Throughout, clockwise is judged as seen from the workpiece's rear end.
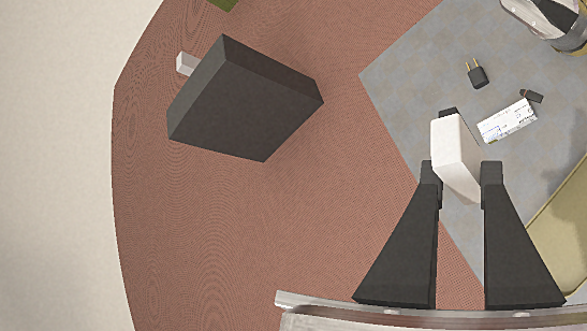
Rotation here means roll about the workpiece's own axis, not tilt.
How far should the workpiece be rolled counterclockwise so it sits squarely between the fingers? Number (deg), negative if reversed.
-20
